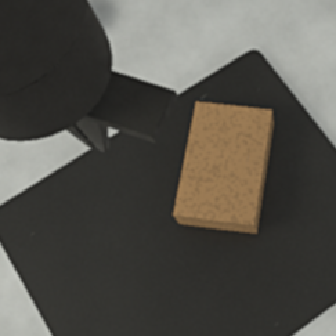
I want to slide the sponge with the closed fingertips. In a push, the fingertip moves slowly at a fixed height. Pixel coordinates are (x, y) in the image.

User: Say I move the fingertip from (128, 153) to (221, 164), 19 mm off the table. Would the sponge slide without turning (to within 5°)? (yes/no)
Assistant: yes
